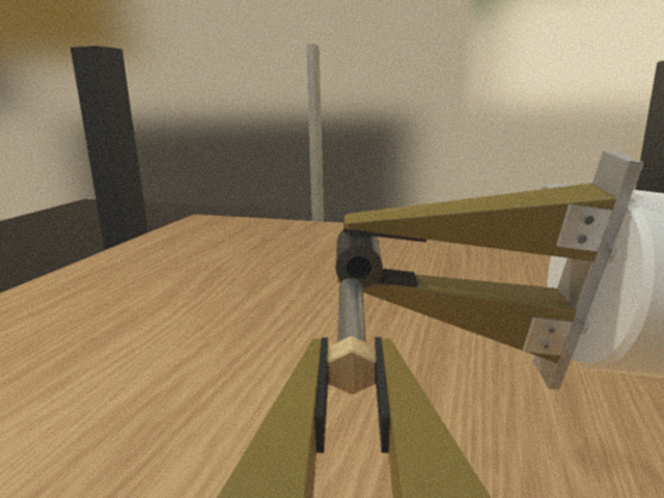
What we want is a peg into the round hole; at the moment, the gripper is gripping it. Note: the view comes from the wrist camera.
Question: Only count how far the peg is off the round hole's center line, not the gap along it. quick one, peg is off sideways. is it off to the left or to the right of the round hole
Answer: to the left
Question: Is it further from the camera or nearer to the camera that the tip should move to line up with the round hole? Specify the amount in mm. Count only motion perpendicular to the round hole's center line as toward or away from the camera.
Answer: 4.9 mm nearer
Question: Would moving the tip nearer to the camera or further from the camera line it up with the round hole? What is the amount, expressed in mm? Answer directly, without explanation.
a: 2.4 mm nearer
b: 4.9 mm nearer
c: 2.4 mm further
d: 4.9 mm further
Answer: b
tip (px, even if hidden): [350, 288]
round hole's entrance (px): [359, 267]
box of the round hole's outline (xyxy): [346, 256, 371, 278]
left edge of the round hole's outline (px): [346, 268]
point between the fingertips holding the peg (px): [351, 352]
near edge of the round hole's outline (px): [358, 256]
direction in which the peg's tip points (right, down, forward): [0.01, -0.39, 0.92]
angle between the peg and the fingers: 0°
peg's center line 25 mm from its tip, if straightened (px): [351, 322]
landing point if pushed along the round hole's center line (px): [350, 279]
